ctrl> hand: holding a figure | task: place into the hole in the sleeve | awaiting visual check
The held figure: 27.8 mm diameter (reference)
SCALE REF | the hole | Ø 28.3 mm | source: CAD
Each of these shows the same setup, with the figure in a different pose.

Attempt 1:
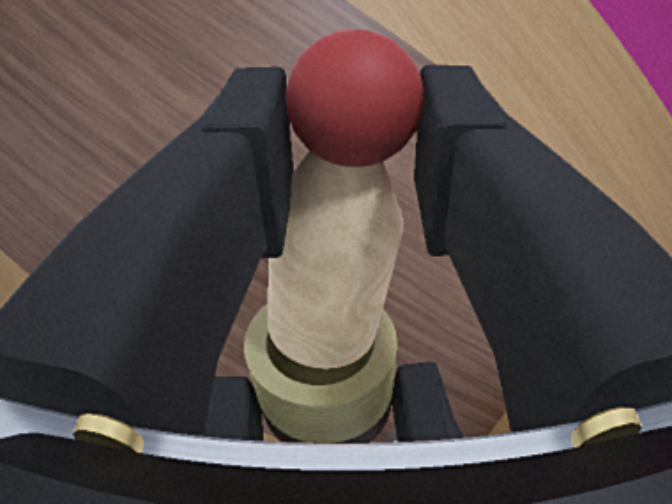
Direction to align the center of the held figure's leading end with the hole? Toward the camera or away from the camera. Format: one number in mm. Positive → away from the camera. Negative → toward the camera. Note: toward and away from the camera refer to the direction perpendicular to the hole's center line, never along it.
-1.9
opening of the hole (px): [320, 340]
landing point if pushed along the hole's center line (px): [322, 334]

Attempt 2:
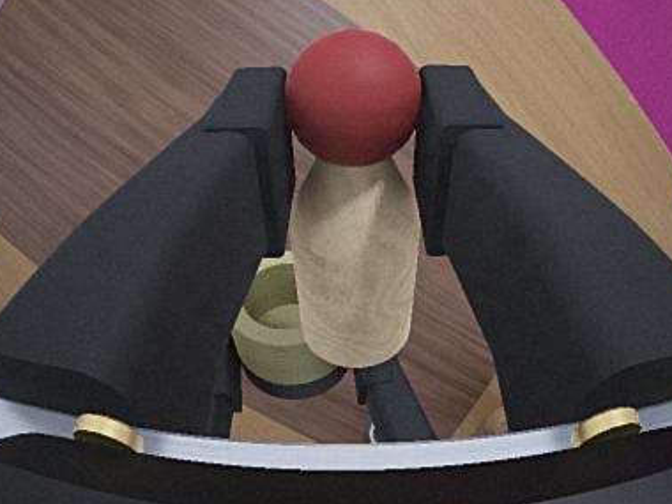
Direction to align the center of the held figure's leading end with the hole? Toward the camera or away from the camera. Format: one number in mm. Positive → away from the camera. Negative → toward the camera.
25.3
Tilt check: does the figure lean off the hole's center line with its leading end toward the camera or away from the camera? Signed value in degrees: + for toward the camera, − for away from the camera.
0
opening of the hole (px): [286, 294]
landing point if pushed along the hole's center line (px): [356, 354]

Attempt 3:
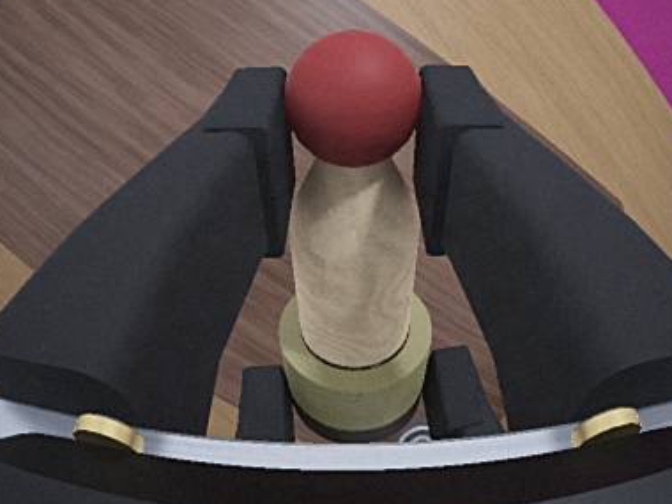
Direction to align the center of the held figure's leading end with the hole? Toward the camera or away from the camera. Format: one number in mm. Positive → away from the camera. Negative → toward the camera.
0.0
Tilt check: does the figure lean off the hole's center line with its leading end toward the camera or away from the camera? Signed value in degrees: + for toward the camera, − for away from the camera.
0
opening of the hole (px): [355, 326]
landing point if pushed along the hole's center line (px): [354, 326]

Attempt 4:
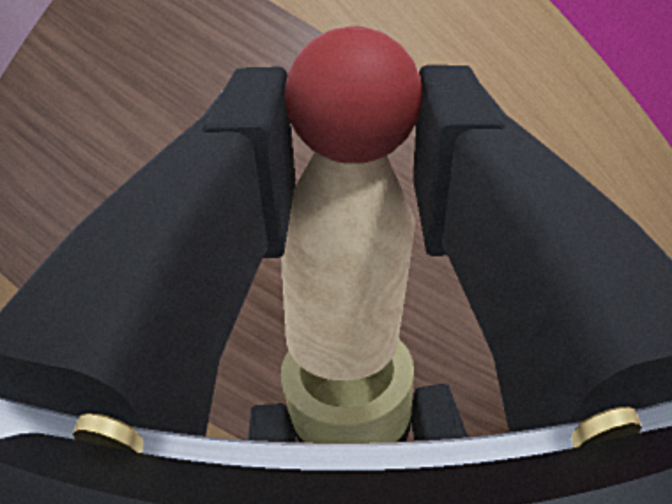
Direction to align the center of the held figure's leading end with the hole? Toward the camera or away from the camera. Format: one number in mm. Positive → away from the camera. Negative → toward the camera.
9.6
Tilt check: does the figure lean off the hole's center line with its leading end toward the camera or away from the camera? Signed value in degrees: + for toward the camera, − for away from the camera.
0
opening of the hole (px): [346, 368]
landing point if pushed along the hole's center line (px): [348, 394]

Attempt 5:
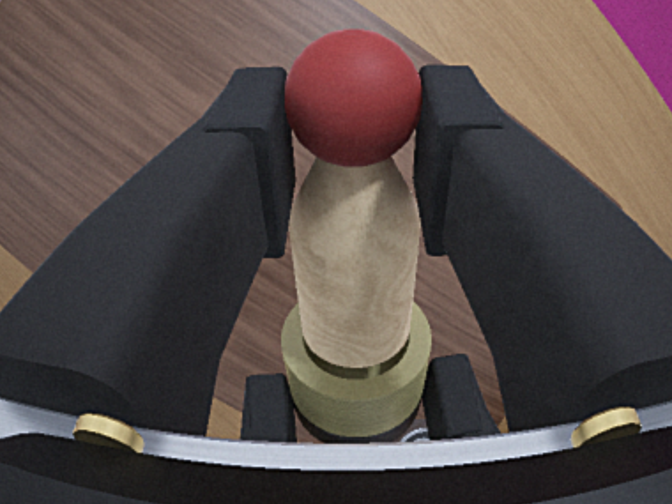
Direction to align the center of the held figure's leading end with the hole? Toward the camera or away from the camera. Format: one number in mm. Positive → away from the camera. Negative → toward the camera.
0.0
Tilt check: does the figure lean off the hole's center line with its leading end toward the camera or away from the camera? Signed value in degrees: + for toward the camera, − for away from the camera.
0
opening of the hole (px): [356, 335]
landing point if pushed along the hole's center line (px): [356, 335]

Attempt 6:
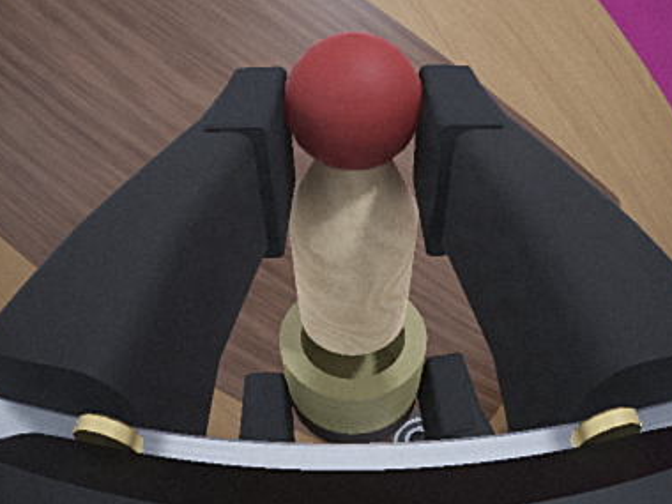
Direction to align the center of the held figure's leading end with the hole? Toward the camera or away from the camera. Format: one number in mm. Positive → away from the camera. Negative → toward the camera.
-3.3
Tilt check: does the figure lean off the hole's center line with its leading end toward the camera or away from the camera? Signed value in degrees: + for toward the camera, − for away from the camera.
-3
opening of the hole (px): [352, 334]
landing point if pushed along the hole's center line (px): [353, 325]

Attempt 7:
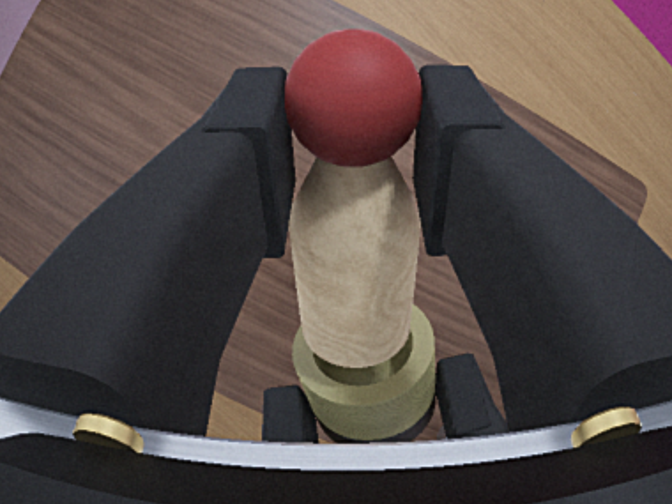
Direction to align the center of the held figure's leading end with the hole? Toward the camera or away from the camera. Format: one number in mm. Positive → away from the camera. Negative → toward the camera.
2.3
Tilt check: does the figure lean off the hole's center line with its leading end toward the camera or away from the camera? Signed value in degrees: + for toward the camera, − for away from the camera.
-2
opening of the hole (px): [362, 343]
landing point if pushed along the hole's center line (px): [361, 350]

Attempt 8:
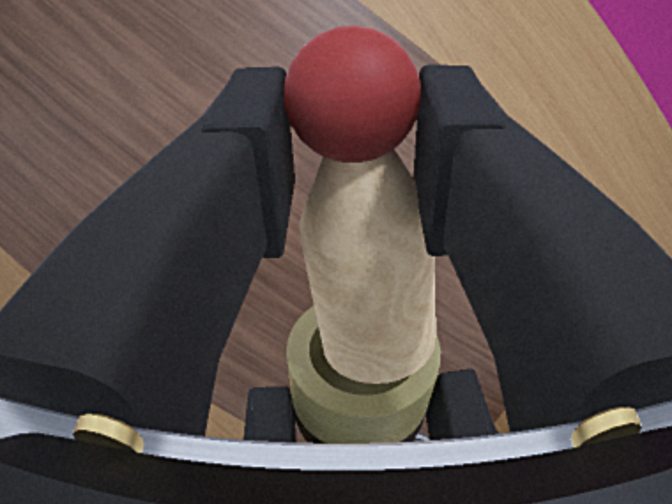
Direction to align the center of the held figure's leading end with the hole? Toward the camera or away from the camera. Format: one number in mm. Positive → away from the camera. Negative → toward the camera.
1.1
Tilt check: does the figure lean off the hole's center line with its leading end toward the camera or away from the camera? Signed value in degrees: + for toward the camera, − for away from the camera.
6
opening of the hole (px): [364, 348]
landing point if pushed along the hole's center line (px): [377, 353]
